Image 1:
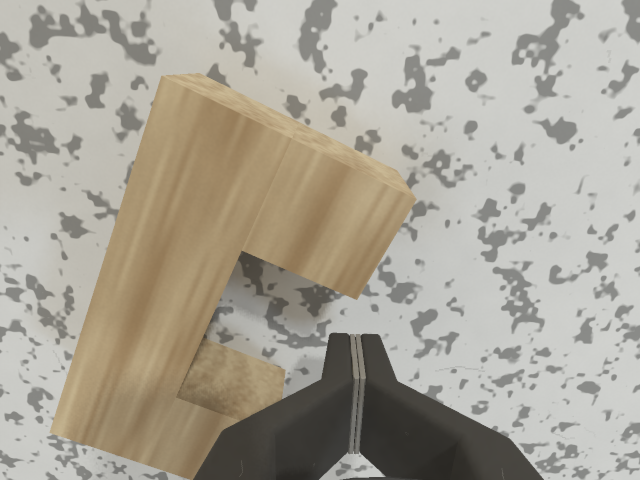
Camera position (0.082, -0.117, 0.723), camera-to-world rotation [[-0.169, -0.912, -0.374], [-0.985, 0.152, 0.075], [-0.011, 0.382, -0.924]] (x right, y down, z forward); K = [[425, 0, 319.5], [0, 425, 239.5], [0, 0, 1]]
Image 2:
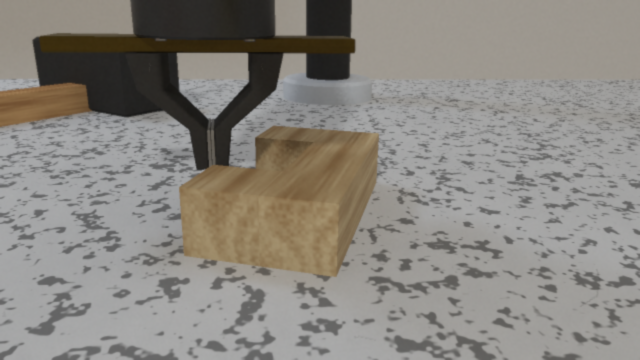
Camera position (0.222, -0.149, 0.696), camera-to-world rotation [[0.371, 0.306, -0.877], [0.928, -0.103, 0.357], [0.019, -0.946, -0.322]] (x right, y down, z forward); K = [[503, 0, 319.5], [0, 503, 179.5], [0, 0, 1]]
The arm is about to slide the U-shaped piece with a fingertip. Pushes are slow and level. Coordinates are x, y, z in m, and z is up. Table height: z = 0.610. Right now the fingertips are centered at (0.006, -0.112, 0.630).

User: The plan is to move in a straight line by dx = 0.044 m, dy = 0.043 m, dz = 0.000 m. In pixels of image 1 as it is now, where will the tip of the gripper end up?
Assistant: (146, 247)

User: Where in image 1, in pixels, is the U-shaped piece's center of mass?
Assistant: (206, 296)

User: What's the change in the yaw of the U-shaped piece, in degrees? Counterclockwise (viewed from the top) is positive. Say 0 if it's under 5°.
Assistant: 24

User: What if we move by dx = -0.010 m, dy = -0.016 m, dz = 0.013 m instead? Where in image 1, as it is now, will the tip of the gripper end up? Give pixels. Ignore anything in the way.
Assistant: (426, 430)

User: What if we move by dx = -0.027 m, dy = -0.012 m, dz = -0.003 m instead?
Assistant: (403, 431)
